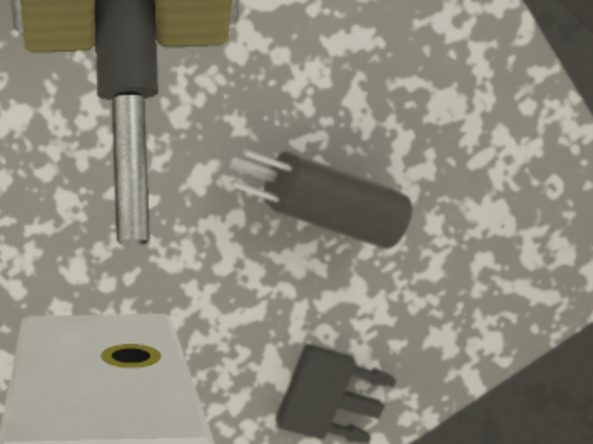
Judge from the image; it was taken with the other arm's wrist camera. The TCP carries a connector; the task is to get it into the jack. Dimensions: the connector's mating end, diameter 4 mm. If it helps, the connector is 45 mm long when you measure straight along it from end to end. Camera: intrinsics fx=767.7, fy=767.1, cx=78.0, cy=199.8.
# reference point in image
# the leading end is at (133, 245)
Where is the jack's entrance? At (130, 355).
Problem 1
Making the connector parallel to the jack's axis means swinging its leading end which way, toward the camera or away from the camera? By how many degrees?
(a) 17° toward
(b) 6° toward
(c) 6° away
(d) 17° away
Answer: d
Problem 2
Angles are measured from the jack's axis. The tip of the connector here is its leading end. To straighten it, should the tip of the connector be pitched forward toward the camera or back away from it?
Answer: The tip should be pitched back away from the camera.
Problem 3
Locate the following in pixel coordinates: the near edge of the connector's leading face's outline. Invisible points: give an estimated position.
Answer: (133, 244)
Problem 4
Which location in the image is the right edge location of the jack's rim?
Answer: (150, 355)
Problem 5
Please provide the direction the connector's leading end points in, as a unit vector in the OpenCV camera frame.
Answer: [0.03, 1.00, -0.09]
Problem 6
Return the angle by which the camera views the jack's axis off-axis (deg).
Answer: 67°
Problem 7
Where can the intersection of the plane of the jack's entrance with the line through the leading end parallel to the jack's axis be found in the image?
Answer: (134, 352)
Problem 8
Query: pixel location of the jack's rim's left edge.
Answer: (111, 355)
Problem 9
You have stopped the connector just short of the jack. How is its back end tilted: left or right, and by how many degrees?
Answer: Left, 2°
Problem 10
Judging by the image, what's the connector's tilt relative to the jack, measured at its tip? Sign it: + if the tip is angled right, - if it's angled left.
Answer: 2°
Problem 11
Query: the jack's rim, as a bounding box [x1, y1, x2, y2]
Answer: [111, 348, 150, 363]
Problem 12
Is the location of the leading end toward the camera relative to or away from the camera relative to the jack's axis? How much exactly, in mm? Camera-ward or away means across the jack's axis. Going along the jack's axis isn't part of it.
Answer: away, 1.1 mm
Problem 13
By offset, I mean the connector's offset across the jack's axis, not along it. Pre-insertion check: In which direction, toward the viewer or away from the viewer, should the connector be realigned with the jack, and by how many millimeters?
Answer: Toward the viewer, 1.1 mm
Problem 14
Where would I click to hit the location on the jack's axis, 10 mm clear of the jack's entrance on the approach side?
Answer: (130, 275)
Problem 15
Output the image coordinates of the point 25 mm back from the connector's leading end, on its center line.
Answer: (125, 36)
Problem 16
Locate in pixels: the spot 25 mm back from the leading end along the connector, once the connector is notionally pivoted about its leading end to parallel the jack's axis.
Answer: (131, 26)
